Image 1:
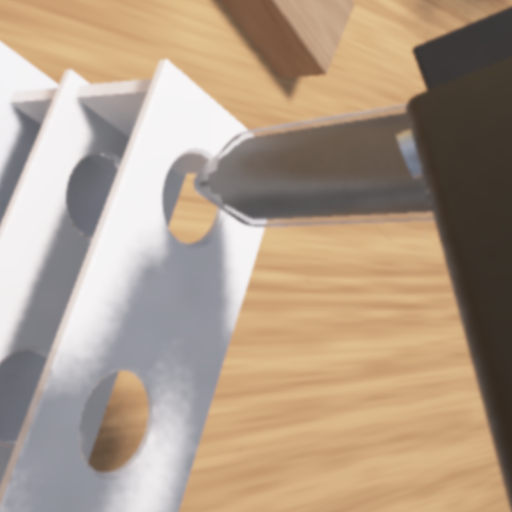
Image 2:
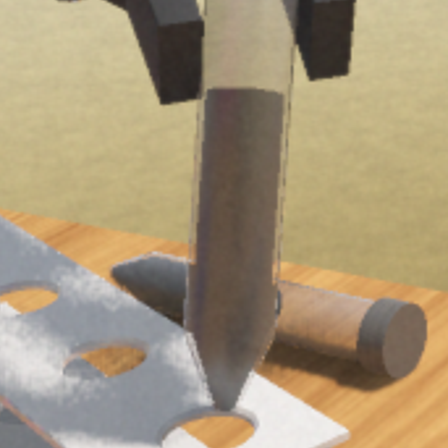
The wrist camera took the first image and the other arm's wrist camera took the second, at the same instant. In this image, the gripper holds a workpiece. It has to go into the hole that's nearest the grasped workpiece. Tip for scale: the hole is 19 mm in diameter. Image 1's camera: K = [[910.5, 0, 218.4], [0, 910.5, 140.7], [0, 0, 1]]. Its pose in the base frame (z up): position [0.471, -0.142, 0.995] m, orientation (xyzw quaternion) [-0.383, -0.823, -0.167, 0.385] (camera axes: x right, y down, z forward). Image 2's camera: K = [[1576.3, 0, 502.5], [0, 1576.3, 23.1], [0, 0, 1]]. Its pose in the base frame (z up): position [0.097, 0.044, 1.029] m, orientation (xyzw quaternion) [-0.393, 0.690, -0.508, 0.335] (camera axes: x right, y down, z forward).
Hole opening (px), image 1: (196, 197)
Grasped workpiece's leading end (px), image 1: (202, 183)
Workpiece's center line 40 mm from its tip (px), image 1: (344, 169)
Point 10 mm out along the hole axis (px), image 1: (233, 198)
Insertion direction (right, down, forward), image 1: [-0.76, 0.02, 0.65]
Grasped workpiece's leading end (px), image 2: (224, 411)
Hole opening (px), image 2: (207, 430)
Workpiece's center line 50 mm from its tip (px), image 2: (240, 171)
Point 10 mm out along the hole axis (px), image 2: (202, 385)
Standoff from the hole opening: 3.5 mm
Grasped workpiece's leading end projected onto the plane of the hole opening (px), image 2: (226, 426)
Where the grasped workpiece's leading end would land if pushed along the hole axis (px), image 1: (189, 183)

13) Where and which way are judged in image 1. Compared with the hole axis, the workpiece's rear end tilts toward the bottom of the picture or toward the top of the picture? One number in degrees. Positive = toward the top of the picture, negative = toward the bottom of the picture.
4

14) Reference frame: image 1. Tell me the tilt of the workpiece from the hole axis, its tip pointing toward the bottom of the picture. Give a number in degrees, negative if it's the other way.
4

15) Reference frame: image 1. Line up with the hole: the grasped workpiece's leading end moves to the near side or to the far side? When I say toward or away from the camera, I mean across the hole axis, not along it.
Far side

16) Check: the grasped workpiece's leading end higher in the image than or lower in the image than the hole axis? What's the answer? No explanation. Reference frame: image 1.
Higher

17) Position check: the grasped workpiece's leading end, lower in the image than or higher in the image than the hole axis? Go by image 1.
Higher

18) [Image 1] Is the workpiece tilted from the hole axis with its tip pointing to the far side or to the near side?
Far side

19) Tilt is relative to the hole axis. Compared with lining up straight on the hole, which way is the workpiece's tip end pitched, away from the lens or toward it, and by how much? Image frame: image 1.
Away from the lens, 12°
